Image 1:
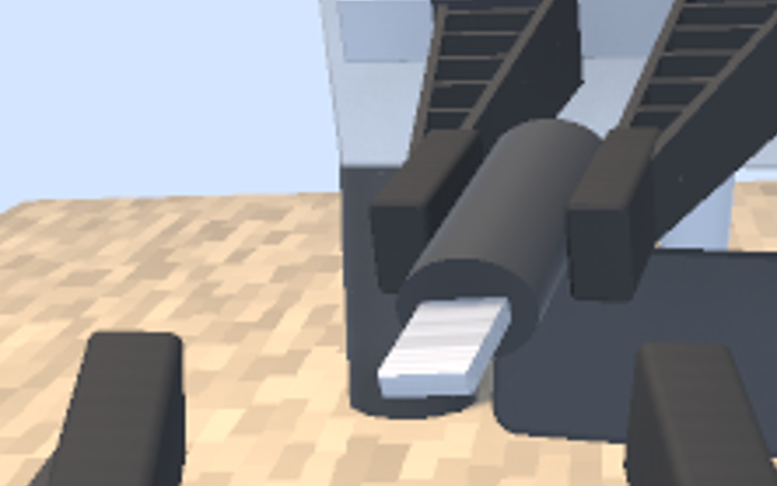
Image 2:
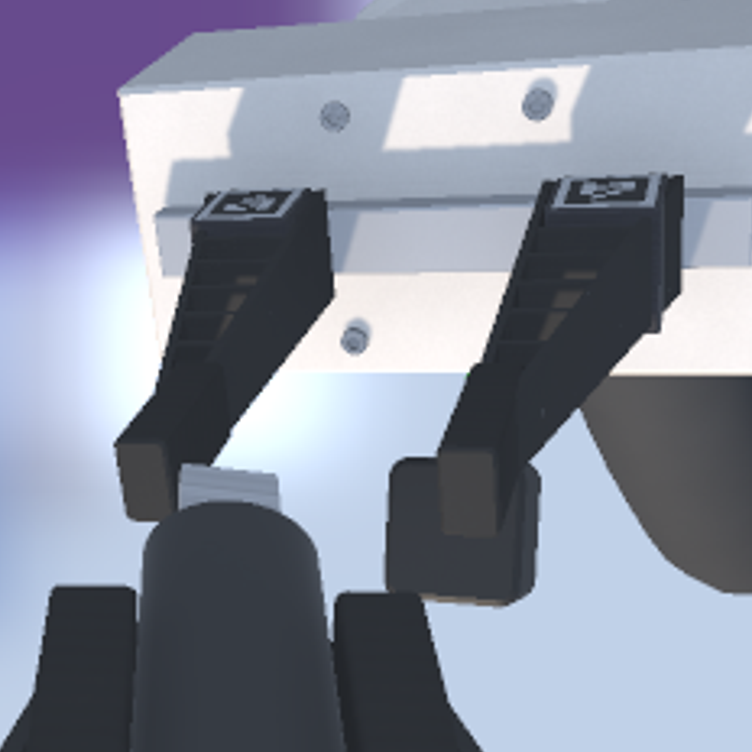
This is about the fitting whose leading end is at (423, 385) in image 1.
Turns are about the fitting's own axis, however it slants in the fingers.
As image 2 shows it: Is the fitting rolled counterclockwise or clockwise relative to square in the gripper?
Clockwise

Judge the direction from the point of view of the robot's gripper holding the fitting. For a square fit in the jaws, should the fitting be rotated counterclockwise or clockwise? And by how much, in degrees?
Counterclockwise, 6.0 degrees
